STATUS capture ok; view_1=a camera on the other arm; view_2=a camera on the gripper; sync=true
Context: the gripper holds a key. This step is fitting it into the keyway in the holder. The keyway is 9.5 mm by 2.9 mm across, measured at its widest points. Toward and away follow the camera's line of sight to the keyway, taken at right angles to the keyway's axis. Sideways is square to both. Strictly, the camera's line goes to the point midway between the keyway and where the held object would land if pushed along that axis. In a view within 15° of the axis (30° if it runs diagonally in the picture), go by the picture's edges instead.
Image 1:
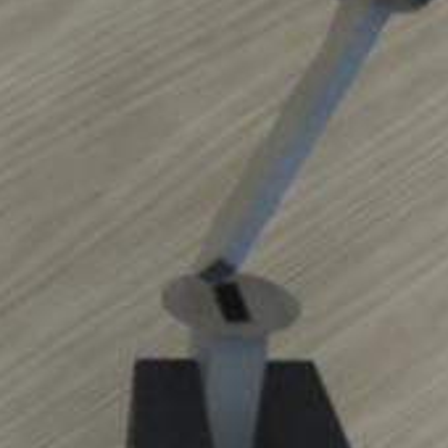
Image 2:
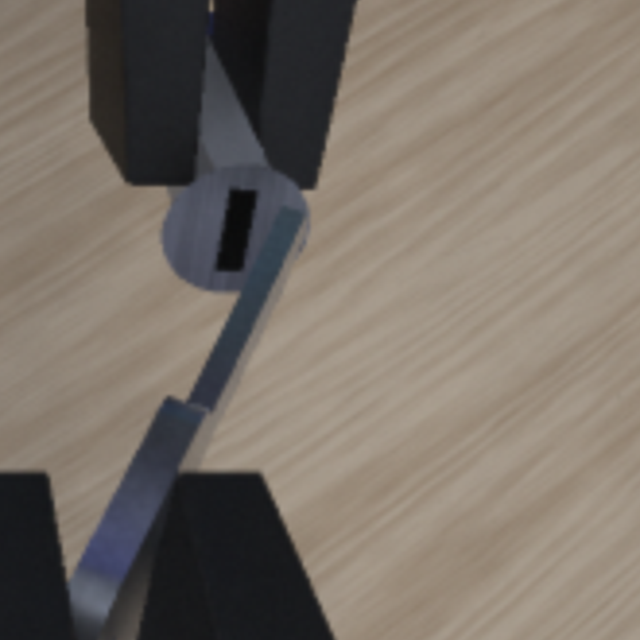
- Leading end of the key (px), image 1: [202, 278]
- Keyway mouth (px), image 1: [230, 301]
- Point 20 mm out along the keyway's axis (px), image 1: [248, 119]
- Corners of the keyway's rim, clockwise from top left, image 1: [209, 281], [236, 282], [253, 323], [225, 323]
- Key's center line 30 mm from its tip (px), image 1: [356, 20]
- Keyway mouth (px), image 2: [236, 230]
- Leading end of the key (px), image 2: [295, 223]
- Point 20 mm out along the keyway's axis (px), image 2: [285, 358]
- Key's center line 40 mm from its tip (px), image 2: [141, 543]
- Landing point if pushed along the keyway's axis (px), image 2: [283, 196]
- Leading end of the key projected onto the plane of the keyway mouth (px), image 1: [198, 319]
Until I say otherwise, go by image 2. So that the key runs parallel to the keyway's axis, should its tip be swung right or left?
Left
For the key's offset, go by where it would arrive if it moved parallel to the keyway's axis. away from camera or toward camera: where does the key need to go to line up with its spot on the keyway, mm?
away from camera, 2 mm
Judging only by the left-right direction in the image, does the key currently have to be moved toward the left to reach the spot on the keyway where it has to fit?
Yes
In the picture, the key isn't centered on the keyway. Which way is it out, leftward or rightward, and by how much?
Rightward, 6 mm
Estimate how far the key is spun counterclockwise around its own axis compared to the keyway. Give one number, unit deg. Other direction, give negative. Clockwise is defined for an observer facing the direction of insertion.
0
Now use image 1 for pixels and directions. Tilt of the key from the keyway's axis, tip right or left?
Left
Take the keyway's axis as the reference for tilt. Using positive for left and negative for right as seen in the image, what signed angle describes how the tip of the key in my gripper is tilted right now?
26°
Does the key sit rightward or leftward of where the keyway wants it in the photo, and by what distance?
Leftward, 3 mm
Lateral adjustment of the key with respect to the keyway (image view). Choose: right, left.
Right
